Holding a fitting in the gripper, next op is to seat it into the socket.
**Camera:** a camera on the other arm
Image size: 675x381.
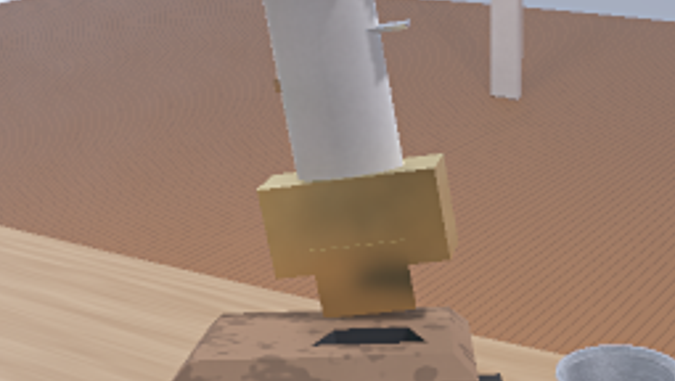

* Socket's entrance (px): [370, 335]
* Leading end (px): [375, 303]
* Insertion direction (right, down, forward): [0.02, 0.99, 0.15]
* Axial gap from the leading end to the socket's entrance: 1.2 mm
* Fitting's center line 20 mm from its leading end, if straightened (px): [369, 132]
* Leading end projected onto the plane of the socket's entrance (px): [376, 313]
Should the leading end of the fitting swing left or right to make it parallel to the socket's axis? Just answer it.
Left
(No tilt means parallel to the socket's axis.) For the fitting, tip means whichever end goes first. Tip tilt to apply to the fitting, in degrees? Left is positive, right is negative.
+8°
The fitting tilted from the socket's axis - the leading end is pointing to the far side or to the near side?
Far side
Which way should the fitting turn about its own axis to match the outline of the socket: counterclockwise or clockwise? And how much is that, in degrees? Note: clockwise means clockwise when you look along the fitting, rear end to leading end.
11° counterclockwise
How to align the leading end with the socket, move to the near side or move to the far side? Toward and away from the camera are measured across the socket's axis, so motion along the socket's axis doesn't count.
Near side
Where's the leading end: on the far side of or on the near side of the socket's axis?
Far side
